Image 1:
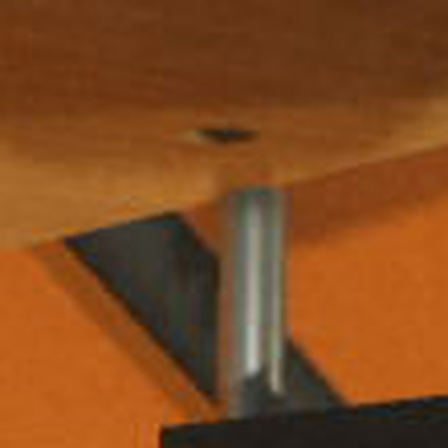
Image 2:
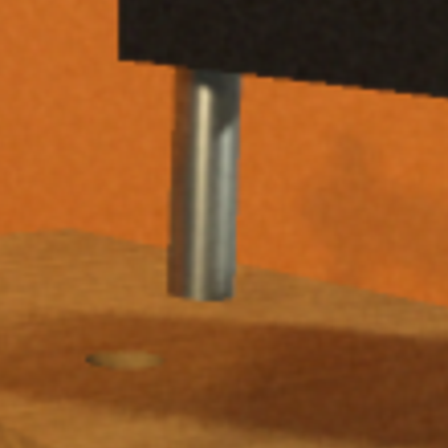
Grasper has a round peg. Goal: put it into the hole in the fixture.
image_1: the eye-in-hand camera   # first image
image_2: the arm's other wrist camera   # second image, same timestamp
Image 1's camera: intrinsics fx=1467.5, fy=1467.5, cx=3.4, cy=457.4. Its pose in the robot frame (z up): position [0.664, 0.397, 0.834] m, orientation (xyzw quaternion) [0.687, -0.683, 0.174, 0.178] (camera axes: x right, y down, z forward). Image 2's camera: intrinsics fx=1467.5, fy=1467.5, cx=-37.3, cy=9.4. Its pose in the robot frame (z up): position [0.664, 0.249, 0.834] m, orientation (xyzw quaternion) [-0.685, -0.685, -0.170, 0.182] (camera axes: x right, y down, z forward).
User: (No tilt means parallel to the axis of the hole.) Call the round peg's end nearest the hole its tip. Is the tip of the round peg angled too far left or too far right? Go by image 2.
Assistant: Too far left
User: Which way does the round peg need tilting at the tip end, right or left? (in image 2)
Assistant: Right
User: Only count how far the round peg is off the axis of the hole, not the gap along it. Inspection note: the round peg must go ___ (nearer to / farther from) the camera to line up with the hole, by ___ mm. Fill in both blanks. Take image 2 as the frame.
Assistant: Farther from, 5 mm
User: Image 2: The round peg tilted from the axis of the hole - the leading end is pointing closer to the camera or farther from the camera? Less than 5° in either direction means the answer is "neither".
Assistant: neither
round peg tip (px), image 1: (253, 195)
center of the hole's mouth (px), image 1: (220, 135)
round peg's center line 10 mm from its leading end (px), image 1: (252, 318)
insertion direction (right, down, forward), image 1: [0.01, -1.00, 0.00]
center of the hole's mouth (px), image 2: (124, 359)
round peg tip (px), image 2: (200, 294)
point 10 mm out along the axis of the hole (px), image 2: (123, 240)
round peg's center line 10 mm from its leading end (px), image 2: (204, 169)
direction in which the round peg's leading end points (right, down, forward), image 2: [-0.04, 1.00, 0.00]
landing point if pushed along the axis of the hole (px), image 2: (200, 374)
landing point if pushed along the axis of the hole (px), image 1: (254, 115)
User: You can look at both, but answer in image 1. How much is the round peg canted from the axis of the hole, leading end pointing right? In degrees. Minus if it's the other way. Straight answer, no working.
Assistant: 0
